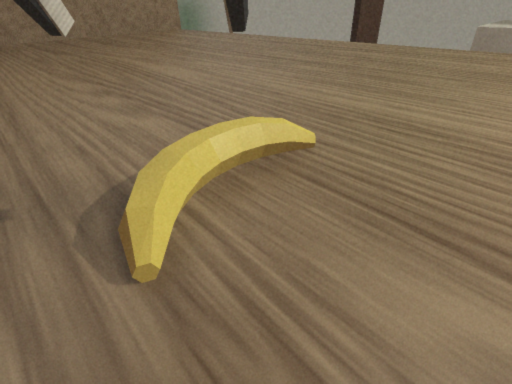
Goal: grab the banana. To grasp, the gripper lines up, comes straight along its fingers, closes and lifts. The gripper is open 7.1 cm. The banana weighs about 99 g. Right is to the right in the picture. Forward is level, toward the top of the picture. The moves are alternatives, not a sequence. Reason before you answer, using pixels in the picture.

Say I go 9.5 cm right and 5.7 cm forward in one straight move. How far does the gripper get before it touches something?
Path of the gripper's tip: (148, 27) to (343, 14)
Height above the table: 9.5 cm to 9.5 cm
Nothing is in the way.
Answer: All the way

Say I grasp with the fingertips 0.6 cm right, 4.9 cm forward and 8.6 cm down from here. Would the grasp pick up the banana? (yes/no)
Open fingertips: (158, 156) and (254, 159)
Their height above the table: 0.9 cm
Way in: clear.
The fingers overlap it by 2.6 cm from their tips.
Width at the pads: 4.3 cm
Once gripped, the pads press on it about 5° from head-on.
Weight: about 99 g
Center of mass: (214, 161)
The pads can hold that.
Answer: yes

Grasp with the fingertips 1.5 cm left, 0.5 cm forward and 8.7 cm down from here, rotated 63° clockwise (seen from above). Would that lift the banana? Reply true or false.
Open fingertips: (154, 168) and (164, 231)
Their height above the table: 0.8 cm
Way in: a finger hits the banana at (129, 216).
Answer: false

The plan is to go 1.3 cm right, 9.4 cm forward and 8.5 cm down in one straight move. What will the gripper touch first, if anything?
Path of the gripper's tip: (148, 27) to (220, 133)
Height above the table: 9.5 cm to 0.9 cm
After 9.8 cm, a finger hits the banana at (258, 123).
Answer: The banana

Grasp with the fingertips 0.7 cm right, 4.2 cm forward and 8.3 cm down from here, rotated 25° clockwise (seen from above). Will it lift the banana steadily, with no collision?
Open fingertips: (167, 148) and (247, 170)
Their height above the table: 1.2 cm
Way in: clear.
The fingers overlap it by 2.3 cm from their tips.
Width at the pads: 3.3 cm
Once gripped, the pads press on it about 10° from head-on.
Weight: about 99 g
Center of mass: (214, 161)
The pads can hold that.
Answer: Yes

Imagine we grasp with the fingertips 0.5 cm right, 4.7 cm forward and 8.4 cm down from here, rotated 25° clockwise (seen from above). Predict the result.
Open fingertips: (167, 148) and (244, 169)
Their height above the table: 1.0 cm
Way in: clear.
The fingers overlap it by 2.5 cm from their tips.
Width at the pads: 3.4 cm
Once gripped, the pads press on it about 5° from head-on.
Weight: about 99 g
Center of mass: (214, 161)
The pads can hold that.
Answer: It's held firmly, and lifts cleanly.
